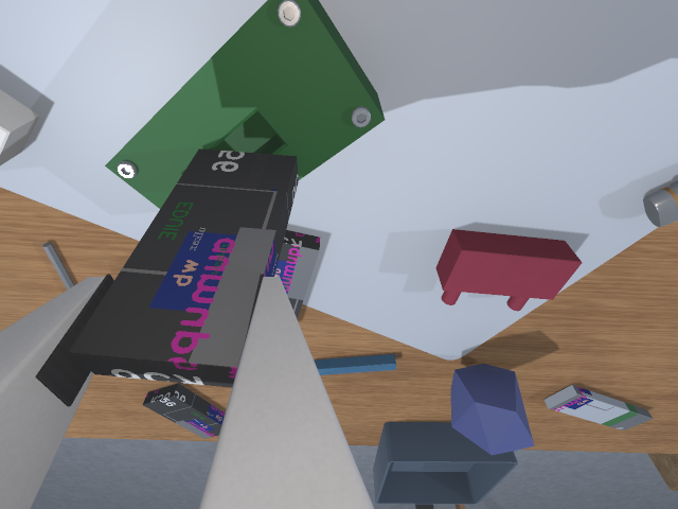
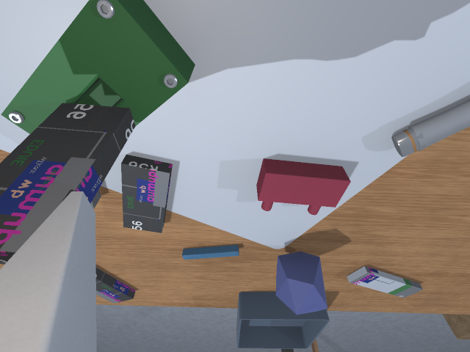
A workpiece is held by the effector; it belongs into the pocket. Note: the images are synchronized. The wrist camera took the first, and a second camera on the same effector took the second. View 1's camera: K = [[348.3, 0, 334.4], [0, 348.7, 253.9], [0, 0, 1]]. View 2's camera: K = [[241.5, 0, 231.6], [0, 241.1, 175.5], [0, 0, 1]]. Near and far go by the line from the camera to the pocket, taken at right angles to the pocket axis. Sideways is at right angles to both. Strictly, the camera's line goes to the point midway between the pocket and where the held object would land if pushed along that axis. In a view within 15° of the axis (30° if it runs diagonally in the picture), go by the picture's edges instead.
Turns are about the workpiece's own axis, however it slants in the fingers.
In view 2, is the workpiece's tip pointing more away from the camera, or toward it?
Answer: away
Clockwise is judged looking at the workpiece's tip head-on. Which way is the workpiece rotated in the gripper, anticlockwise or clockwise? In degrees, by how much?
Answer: anticlockwise, 2°
